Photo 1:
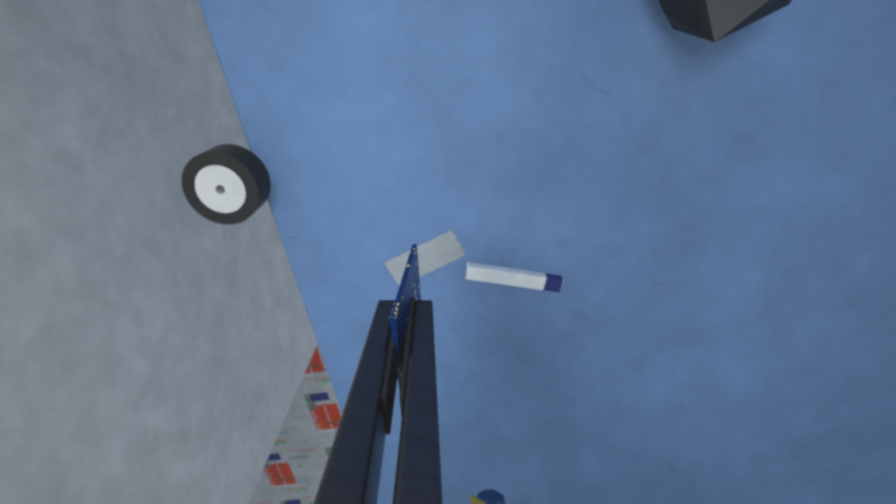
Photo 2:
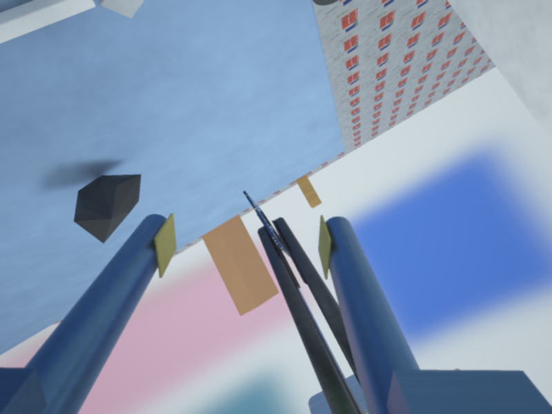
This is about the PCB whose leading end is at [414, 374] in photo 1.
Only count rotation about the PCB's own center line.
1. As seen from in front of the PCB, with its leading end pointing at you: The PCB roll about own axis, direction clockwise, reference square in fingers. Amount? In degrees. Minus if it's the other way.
-6
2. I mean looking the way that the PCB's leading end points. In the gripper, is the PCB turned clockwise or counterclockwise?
Clockwise
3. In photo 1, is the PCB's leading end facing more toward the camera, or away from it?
Away
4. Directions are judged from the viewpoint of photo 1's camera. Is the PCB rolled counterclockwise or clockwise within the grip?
Clockwise
